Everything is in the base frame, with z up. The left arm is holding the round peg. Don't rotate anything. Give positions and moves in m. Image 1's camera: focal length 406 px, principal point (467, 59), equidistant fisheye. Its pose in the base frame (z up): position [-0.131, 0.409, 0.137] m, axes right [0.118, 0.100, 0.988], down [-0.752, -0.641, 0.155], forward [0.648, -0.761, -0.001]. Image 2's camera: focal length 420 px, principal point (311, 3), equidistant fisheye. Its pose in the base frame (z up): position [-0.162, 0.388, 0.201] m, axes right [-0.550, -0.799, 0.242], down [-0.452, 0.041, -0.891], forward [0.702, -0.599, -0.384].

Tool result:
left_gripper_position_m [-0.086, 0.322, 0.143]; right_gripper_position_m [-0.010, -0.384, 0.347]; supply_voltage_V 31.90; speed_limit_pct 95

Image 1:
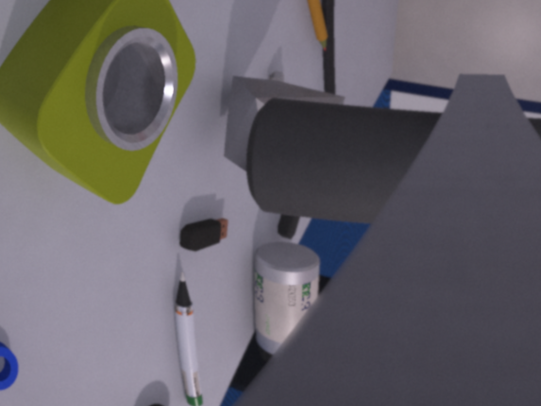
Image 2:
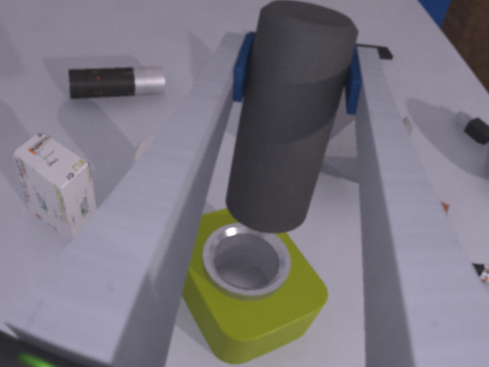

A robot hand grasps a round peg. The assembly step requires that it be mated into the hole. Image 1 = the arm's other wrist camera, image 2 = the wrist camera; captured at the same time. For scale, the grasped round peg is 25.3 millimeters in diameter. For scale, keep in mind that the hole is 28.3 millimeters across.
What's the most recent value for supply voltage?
31.90 V
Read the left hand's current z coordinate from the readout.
0.143
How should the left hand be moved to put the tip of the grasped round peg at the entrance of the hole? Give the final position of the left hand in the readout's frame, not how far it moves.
[-0.075, 0.314, 0.089]
